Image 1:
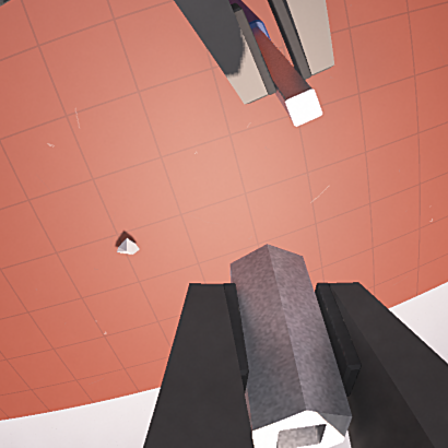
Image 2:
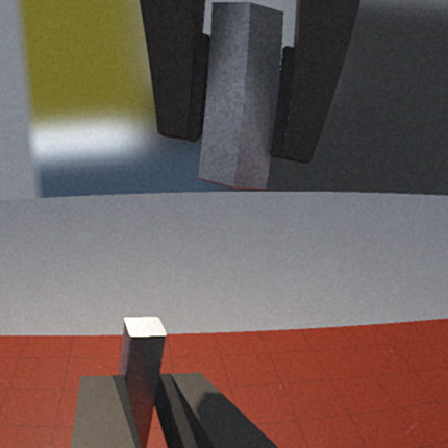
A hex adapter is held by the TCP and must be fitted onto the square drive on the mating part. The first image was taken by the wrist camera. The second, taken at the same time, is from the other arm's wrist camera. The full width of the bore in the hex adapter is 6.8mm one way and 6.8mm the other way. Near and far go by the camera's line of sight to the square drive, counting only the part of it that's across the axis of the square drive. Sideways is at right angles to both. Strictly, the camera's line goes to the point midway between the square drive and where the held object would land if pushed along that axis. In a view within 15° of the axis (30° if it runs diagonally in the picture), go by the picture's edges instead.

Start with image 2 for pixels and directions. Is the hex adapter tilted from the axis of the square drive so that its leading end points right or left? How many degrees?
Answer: 2° left
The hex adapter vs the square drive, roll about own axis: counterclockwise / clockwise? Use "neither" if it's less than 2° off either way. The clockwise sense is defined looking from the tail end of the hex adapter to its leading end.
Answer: Clockwise
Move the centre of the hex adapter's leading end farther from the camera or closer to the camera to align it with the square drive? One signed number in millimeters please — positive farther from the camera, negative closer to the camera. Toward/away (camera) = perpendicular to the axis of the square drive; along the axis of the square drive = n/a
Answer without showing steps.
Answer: -23.0
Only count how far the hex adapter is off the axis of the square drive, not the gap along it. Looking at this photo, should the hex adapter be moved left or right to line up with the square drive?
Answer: It should be moved left.
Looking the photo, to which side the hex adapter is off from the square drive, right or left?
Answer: Right
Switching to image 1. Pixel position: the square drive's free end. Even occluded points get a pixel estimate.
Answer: (304, 107)
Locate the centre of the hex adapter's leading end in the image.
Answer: (266, 274)
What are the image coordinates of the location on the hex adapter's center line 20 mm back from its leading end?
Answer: (284, 358)
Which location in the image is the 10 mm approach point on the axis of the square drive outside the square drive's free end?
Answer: (318, 128)
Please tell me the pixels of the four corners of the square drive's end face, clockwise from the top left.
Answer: (285, 101), (313, 88), (322, 114), (295, 126)
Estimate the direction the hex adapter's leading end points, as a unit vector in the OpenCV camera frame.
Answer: [-0.02, -0.48, 0.88]
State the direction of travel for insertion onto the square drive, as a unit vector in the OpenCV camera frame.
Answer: [-0.06, -0.47, 0.88]
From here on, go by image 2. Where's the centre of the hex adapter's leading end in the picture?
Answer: (231, 181)
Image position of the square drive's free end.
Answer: (144, 326)
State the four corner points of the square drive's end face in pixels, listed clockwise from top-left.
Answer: (124, 317), (158, 317), (166, 335), (130, 336)
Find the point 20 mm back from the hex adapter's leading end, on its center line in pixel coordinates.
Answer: (242, 81)
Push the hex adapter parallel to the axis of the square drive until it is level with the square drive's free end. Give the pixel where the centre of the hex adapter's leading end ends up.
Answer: (217, 284)
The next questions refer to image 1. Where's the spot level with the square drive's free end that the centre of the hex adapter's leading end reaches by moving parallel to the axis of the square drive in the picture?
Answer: (246, 207)
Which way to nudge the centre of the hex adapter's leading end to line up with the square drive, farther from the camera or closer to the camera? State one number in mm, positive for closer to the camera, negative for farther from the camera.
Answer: 16.8
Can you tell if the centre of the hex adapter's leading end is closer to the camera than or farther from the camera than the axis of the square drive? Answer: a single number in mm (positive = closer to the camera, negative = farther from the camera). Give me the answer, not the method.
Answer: -16.8
